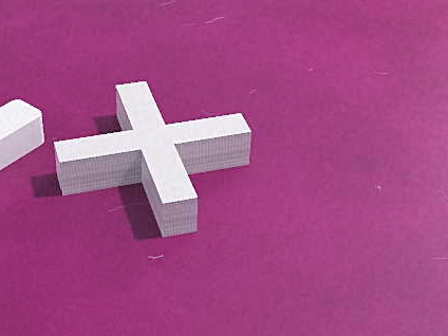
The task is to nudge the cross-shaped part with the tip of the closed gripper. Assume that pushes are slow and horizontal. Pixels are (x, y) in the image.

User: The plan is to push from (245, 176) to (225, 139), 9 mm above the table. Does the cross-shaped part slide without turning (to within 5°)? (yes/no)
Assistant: no

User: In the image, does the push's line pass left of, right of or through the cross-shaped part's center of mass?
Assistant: Right of it

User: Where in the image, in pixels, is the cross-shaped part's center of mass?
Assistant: (153, 153)

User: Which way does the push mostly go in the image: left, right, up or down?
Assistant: up
